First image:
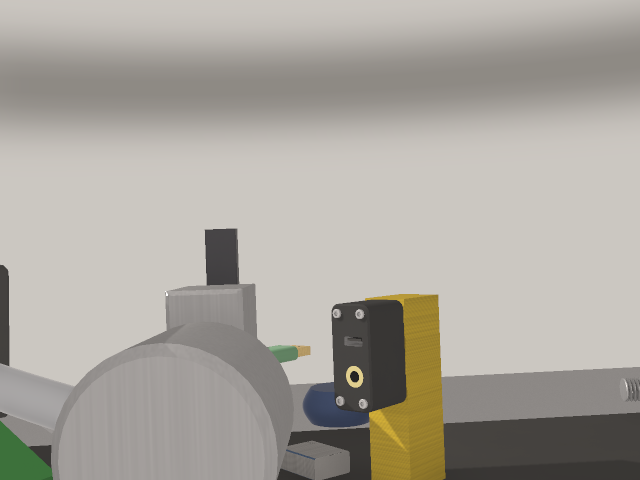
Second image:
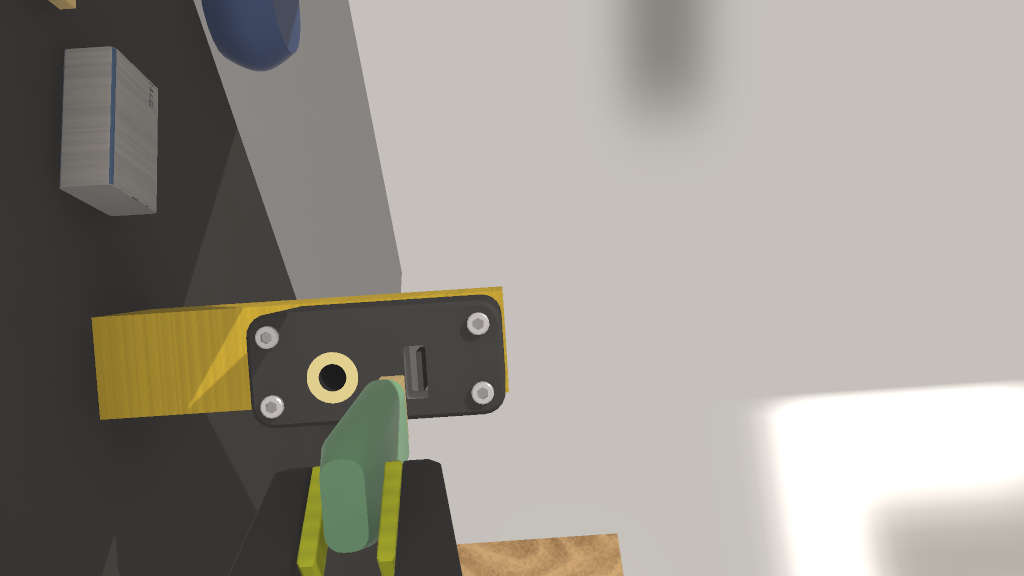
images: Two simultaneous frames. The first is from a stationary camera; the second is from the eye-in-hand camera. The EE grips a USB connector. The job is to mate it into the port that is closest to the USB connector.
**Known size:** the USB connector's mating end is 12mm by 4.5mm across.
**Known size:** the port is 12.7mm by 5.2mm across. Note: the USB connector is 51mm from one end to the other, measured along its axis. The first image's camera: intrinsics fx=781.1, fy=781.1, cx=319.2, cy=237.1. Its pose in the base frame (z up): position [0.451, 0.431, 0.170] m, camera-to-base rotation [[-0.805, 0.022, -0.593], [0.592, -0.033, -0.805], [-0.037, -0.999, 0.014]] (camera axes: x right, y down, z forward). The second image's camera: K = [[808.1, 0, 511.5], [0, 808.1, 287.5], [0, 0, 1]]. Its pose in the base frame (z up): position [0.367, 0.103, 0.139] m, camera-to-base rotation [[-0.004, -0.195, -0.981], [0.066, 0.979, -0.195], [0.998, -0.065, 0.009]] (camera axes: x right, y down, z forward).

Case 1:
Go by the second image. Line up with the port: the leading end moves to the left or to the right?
Left
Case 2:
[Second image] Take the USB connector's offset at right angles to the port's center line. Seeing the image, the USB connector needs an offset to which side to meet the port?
The left
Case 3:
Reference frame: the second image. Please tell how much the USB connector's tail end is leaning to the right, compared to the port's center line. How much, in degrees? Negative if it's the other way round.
1
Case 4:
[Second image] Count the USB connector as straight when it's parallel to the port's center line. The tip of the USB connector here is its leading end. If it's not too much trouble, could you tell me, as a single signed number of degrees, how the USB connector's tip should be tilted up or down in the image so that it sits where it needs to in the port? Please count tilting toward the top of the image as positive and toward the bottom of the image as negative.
-3°
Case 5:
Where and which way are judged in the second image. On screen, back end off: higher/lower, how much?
Lower, 3°
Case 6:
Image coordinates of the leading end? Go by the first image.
(301, 349)
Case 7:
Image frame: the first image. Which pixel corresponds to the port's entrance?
(353, 341)
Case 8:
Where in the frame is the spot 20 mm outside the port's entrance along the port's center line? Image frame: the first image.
(330, 345)
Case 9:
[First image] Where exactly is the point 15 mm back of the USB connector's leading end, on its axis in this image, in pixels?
(283, 353)
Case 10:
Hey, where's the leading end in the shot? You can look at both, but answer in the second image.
(394, 407)
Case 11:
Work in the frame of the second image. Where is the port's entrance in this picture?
(415, 372)
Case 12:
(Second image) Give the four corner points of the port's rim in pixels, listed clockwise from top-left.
(403, 346), (424, 345), (428, 397), (406, 399)
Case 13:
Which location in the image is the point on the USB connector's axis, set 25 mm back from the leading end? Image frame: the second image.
(375, 445)
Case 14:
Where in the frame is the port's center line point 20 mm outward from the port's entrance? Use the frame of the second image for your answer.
(405, 385)
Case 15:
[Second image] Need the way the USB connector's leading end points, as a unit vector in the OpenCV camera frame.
[-0.03, -0.08, 1.00]
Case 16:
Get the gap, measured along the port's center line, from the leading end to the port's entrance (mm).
44
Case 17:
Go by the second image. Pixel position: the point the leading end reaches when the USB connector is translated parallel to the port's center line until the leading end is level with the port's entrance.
(419, 373)
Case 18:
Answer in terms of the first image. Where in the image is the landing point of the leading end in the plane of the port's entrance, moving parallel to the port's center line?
(353, 340)
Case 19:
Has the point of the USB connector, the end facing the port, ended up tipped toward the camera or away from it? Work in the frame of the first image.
Away from it
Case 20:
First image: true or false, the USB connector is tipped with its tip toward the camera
false
